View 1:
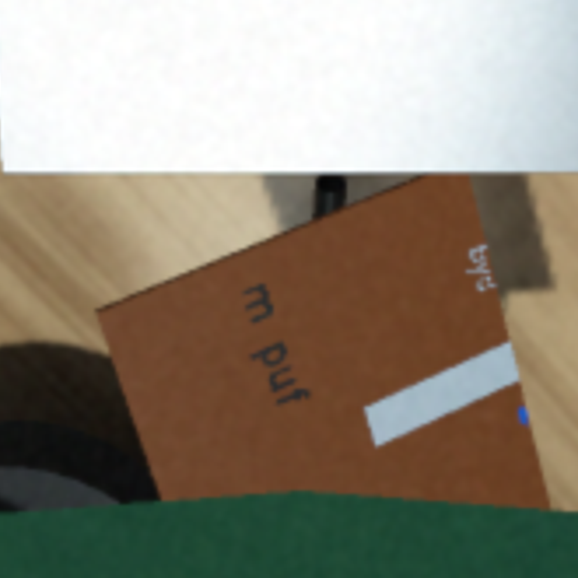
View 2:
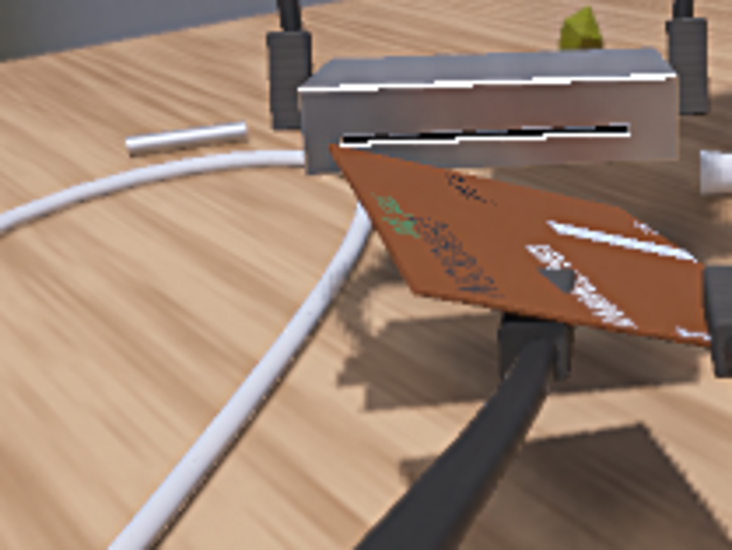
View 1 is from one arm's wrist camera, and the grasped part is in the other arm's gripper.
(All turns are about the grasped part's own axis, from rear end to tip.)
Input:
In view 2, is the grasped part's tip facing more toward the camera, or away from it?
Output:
Away
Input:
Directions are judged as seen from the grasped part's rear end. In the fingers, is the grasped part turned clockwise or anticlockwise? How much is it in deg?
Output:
Clockwise, 18 degrees
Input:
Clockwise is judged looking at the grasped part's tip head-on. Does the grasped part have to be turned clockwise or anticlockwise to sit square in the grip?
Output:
Clockwise
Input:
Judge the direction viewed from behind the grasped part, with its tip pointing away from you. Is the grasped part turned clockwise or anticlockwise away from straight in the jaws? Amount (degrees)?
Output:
Clockwise, 18 degrees
